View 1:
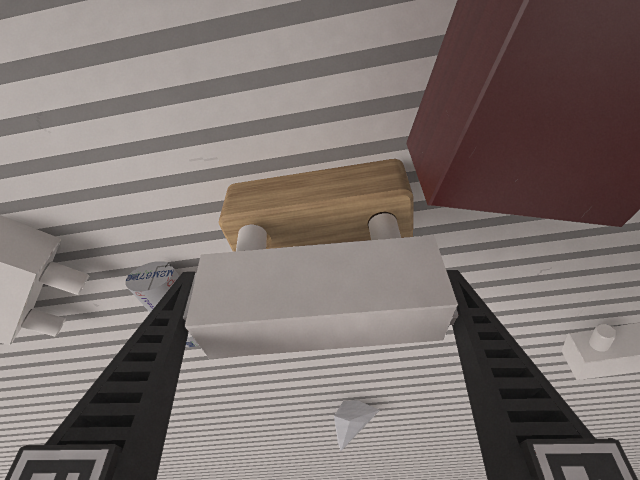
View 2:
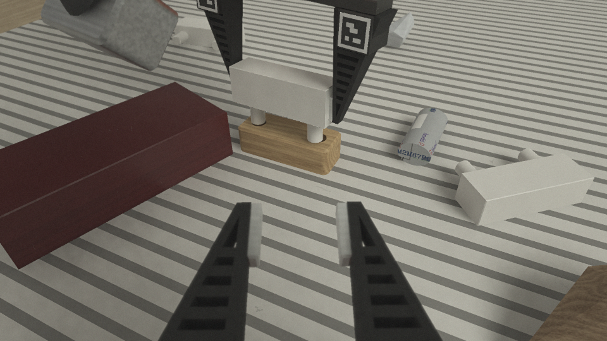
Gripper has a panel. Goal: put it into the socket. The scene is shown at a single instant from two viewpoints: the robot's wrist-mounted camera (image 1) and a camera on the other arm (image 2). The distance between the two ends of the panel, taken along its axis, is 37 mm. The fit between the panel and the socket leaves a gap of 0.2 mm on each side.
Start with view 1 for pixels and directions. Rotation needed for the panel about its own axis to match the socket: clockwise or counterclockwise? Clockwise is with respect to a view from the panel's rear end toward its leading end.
Counterclockwise

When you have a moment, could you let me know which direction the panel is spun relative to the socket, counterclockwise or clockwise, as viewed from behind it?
Clockwise

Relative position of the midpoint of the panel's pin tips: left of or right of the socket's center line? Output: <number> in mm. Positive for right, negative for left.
0

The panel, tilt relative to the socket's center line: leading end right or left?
Left

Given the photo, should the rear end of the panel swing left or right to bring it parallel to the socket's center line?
Left

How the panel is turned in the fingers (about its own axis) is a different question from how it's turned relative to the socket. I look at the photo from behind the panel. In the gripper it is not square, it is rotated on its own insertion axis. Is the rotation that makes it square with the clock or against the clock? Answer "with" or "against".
with

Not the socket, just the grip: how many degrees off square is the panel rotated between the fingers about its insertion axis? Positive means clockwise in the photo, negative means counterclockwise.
-4°

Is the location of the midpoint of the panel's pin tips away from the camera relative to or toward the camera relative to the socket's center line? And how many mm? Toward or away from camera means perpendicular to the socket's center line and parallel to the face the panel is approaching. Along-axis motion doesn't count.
Toward, 3 mm

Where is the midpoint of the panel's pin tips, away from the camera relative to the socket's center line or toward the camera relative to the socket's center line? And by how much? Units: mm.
Toward, 3 mm

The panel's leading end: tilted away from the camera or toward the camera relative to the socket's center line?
Toward

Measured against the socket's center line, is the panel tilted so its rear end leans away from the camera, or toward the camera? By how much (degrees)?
Away, 3°
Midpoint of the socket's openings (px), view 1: (318, 231)
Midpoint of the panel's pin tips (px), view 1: (317, 227)
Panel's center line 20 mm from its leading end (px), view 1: (320, 279)
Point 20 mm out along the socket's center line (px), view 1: (319, 280)
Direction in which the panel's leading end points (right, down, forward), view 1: [-0.05, -0.75, 0.65]
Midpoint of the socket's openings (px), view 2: (288, 129)
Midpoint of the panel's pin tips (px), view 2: (285, 130)
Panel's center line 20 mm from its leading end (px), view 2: (284, 100)
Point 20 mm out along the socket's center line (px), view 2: (286, 100)
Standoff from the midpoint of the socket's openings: 1 mm
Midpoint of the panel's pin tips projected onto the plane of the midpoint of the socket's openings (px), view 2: (285, 131)
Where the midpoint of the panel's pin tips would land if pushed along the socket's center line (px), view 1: (317, 225)
